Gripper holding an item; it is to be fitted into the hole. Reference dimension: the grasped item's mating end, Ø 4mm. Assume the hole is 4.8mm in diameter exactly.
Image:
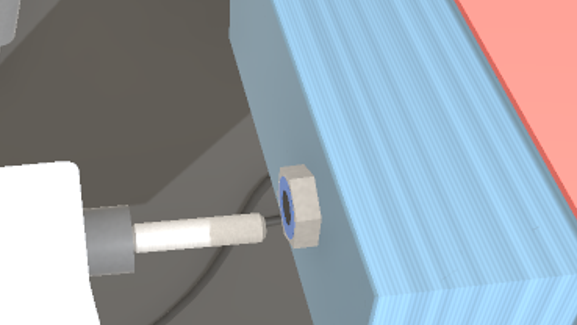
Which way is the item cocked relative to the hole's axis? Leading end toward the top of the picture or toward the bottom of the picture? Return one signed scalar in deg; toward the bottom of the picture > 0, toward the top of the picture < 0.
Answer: 2
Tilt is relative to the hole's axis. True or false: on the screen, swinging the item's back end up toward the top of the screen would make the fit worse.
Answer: True
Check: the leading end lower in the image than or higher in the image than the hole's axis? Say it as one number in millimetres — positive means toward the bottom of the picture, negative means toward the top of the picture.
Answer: 2.2
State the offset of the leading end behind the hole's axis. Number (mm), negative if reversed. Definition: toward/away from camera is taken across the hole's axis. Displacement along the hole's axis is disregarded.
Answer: 2.0
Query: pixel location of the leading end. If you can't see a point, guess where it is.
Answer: (264, 227)
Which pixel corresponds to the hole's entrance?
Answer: (286, 207)
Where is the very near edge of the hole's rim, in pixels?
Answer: (290, 207)
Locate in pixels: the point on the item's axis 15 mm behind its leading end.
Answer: (152, 236)
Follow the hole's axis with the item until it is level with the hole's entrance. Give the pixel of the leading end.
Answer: (286, 224)
